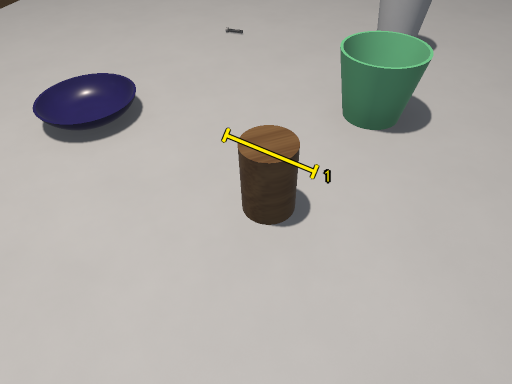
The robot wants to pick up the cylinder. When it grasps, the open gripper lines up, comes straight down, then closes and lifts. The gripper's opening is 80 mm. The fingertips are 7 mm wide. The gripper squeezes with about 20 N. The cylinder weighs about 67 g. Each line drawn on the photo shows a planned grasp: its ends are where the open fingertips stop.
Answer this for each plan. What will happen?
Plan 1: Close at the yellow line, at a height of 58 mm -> It's held firmly, and lifts cleanly.
